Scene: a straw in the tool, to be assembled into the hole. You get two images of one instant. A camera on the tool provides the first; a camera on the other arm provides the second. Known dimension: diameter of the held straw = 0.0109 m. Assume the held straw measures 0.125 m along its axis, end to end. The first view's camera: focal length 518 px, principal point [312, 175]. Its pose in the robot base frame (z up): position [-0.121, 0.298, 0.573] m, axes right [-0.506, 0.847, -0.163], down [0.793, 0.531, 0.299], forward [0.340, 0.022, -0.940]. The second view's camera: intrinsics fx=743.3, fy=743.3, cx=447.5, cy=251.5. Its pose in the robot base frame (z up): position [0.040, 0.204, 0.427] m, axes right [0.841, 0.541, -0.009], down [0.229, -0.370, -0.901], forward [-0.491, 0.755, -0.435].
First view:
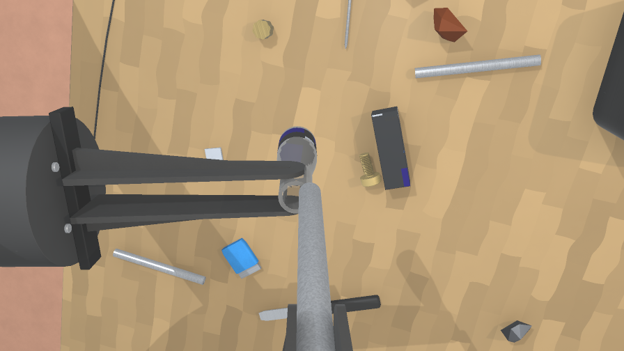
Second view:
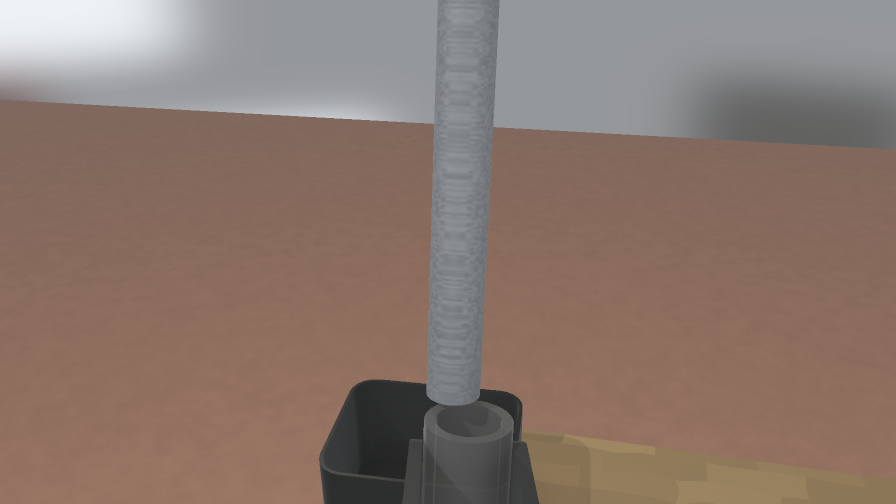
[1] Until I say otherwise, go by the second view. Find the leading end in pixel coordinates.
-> [453, 393]
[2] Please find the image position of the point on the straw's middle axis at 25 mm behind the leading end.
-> [457, 275]
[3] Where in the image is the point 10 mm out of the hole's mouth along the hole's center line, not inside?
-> [471, 372]
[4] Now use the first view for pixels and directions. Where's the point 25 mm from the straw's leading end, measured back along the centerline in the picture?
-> [310, 213]
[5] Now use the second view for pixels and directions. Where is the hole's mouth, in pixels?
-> [468, 420]
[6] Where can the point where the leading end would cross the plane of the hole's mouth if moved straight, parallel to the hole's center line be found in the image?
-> [452, 402]
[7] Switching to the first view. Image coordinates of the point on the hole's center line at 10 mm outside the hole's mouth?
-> [295, 205]
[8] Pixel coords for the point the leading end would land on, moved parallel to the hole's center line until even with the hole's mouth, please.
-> [309, 191]
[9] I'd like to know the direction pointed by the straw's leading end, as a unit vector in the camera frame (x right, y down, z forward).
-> [-0.02, -0.34, 0.94]
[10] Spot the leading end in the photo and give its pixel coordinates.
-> [309, 192]
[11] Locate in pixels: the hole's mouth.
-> [295, 197]
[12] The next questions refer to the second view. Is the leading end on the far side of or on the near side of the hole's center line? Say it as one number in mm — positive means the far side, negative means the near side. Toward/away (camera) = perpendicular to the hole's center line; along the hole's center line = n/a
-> 7.0
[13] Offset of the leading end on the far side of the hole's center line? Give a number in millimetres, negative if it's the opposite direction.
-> 7.0
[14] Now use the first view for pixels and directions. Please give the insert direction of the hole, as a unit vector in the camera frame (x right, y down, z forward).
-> [-0.02, -0.34, 0.94]
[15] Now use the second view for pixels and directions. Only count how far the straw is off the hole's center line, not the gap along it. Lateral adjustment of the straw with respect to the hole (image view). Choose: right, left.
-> Right
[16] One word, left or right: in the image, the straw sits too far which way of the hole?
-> left
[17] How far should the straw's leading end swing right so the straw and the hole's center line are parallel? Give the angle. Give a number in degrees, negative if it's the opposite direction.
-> 0.0
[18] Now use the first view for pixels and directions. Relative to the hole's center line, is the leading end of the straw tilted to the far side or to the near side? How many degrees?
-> 0.0°
